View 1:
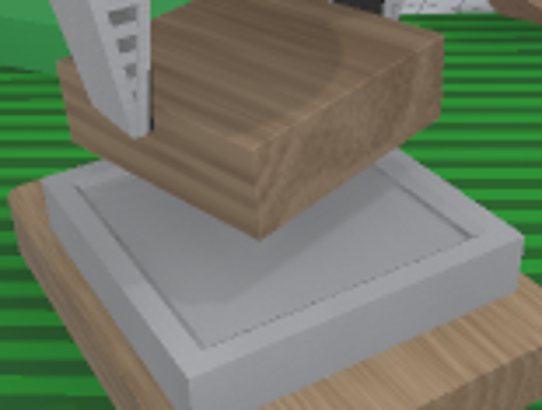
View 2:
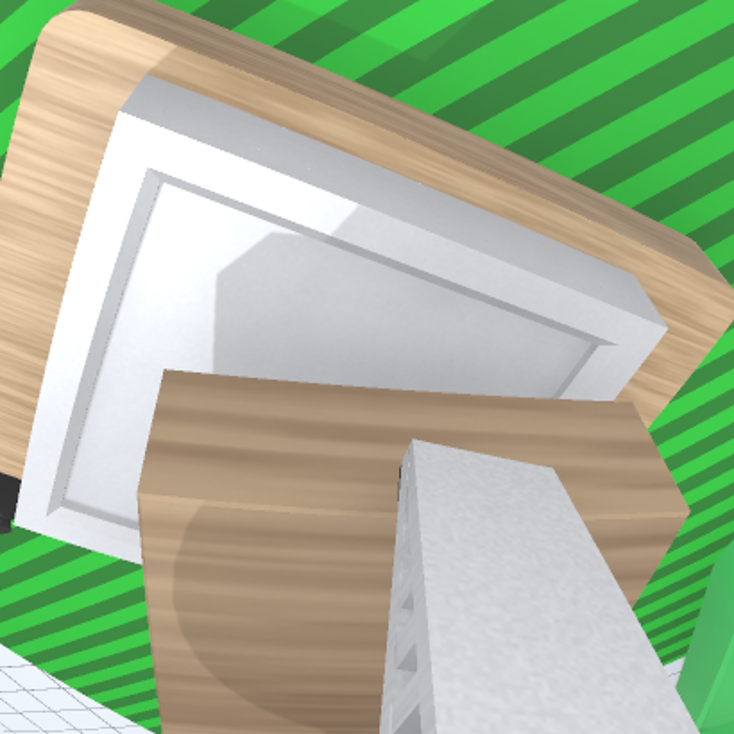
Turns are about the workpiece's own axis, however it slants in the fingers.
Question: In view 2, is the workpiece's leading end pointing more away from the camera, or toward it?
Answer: away
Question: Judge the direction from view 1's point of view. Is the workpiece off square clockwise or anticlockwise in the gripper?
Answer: anticlockwise
